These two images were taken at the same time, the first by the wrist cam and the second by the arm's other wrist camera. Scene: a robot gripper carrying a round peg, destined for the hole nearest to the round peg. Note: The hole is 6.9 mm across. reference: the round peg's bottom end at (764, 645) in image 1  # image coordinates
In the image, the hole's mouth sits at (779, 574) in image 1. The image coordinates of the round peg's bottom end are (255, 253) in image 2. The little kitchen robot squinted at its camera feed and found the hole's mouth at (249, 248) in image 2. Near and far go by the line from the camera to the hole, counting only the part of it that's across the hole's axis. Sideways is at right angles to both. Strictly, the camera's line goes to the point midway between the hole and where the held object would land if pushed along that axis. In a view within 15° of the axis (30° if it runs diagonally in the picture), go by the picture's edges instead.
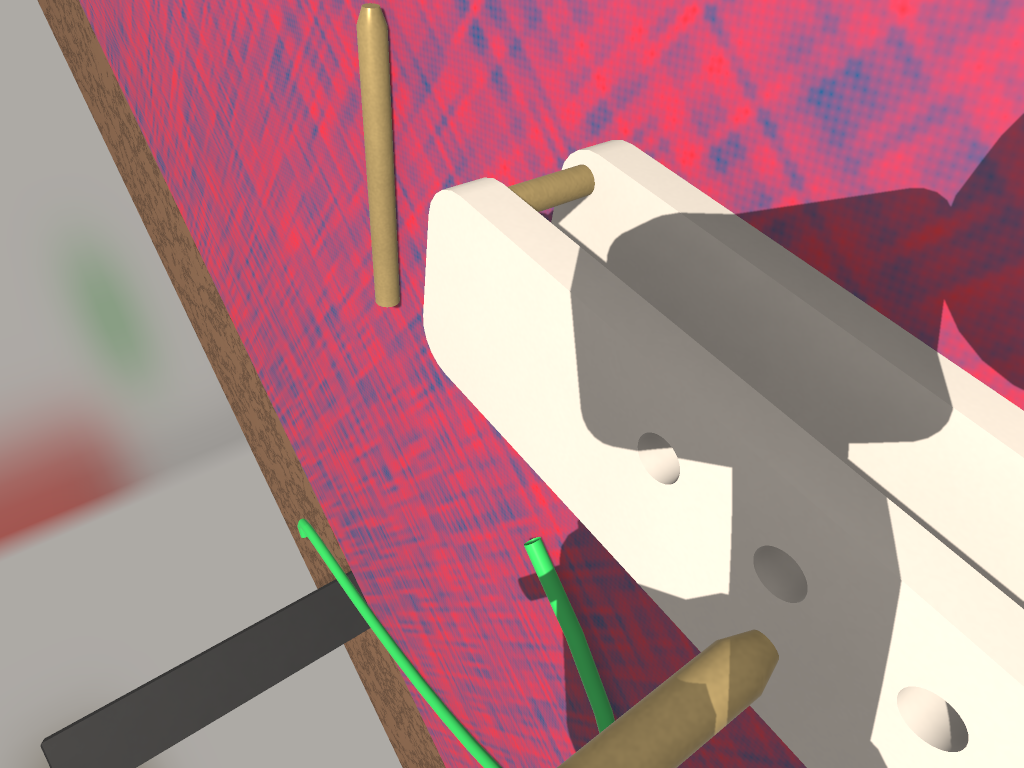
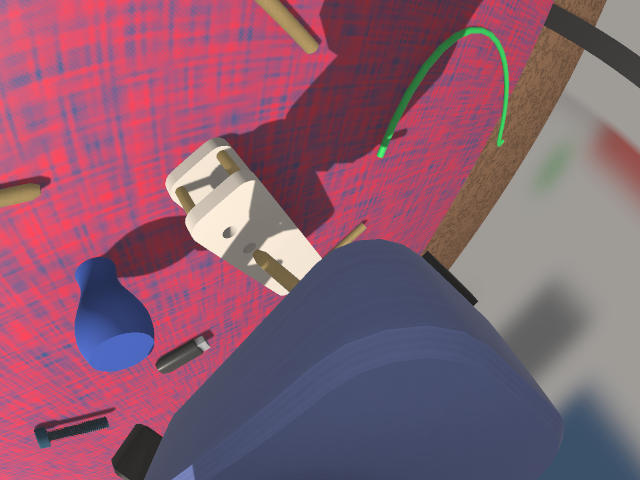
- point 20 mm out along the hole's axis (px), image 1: (649, 677)
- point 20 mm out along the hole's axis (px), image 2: (272, 280)
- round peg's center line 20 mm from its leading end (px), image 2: (287, 280)
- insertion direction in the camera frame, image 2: [-0.58, -0.67, 0.45]
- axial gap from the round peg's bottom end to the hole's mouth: 6.8 mm
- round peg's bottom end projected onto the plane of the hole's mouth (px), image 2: (248, 242)
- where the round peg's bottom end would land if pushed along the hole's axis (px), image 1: (804, 611)
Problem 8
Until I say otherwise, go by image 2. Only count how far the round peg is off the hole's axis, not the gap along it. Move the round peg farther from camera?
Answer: Yes
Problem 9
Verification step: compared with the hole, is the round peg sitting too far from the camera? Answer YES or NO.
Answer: NO
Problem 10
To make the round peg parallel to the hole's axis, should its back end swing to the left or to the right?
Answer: left
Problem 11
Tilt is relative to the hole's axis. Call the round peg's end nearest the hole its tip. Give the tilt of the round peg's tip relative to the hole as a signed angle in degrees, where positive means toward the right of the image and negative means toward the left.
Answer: -12°
